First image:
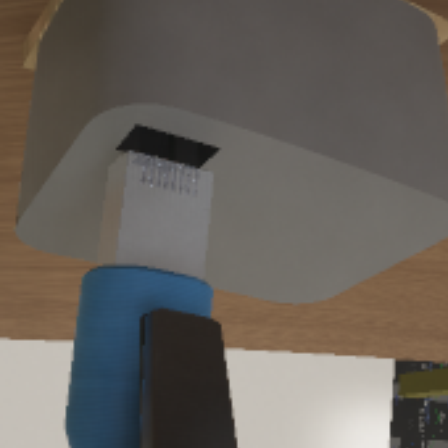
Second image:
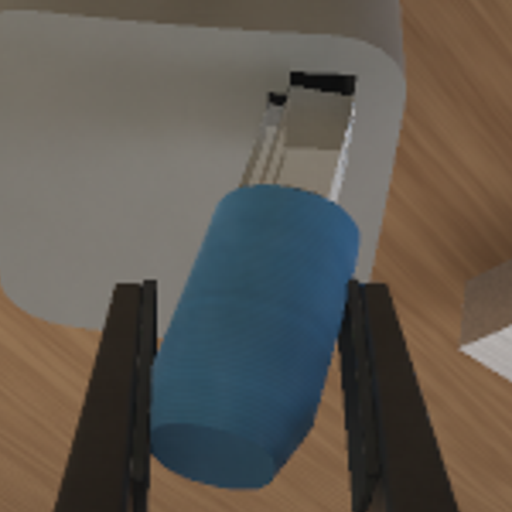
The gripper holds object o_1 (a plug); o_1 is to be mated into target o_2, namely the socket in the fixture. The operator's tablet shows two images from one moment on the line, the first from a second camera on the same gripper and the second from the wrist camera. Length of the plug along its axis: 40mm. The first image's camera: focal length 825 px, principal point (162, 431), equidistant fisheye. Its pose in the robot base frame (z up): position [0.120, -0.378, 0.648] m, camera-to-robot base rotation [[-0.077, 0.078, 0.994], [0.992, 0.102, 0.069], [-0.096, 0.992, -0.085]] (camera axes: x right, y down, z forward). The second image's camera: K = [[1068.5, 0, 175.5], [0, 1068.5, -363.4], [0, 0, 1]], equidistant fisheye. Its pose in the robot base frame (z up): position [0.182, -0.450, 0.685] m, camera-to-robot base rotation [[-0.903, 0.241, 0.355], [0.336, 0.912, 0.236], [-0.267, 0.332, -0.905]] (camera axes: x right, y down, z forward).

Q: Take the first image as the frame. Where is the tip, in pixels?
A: (161, 167)
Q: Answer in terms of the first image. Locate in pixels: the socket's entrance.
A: (167, 148)
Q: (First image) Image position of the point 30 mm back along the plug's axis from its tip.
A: (135, 401)
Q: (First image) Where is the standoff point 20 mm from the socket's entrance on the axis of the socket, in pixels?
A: (162, 290)
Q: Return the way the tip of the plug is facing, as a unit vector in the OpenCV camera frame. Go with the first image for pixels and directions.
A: [0.11, -0.99, 0.05]
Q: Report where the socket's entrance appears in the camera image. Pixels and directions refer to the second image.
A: (319, 112)
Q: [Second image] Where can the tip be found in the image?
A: (319, 128)
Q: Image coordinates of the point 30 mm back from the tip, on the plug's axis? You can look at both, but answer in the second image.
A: (245, 362)
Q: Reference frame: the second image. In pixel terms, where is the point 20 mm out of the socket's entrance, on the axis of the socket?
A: (313, 258)
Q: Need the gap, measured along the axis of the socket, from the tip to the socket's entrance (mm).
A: 3.1 mm
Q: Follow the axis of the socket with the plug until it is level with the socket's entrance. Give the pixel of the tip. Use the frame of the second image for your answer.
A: (320, 107)
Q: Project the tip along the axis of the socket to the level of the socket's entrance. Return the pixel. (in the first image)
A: (162, 147)
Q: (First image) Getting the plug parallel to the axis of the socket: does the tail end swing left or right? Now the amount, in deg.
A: Right, 4 degrees
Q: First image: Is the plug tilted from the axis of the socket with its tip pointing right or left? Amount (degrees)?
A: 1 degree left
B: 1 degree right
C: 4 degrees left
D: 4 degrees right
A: D
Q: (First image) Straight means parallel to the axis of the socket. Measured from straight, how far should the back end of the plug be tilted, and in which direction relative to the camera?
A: 9°, toward the camera
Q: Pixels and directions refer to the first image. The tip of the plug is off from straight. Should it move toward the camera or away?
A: away
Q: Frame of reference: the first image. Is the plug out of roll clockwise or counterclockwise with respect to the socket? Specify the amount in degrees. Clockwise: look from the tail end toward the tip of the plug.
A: 0 degrees
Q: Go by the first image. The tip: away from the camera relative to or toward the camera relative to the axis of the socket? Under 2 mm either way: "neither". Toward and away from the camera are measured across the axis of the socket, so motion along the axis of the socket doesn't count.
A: neither
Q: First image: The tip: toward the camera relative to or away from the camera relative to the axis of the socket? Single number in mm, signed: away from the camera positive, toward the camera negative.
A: -0.4
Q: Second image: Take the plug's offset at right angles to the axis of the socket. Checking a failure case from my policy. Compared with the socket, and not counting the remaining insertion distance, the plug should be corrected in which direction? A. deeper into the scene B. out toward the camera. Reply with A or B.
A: A
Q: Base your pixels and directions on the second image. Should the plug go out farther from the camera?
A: Yes
